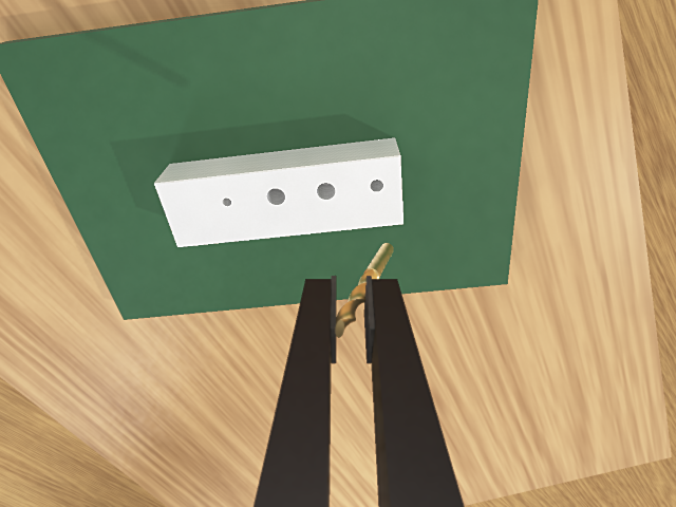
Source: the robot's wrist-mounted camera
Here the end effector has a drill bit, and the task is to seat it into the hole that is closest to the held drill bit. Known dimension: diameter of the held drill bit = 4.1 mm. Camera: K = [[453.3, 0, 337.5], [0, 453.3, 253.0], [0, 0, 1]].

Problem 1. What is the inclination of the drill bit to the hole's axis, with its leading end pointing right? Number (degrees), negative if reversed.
+12.3

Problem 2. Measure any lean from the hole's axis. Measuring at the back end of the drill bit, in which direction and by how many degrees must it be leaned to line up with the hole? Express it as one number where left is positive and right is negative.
-12.3°

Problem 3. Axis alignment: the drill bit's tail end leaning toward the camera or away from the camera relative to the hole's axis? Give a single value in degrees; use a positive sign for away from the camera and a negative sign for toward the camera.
-18.2

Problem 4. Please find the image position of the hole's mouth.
(376, 185)

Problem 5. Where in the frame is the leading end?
(387, 248)

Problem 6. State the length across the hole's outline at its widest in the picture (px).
13 px

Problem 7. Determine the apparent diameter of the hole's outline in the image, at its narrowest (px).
12 px

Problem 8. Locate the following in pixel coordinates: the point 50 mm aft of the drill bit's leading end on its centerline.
(347, 316)

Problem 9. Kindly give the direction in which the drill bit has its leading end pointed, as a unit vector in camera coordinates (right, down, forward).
[0.27, -0.29, 0.92]

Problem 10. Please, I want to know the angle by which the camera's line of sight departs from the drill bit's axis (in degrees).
19.3 deg

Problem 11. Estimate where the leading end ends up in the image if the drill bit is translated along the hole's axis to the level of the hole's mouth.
(376, 185)

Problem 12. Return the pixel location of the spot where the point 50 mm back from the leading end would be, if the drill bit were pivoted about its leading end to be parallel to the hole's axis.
(408, 372)
